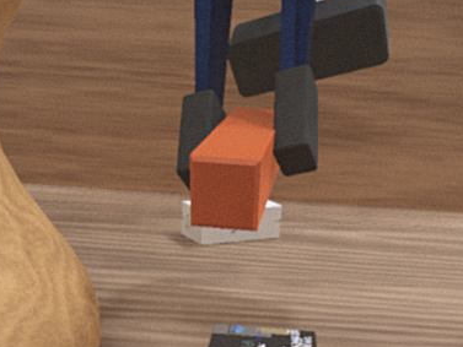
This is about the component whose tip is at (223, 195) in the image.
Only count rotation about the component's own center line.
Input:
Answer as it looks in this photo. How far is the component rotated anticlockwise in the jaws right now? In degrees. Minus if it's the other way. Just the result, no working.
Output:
-16
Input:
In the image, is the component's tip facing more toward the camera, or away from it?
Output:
toward
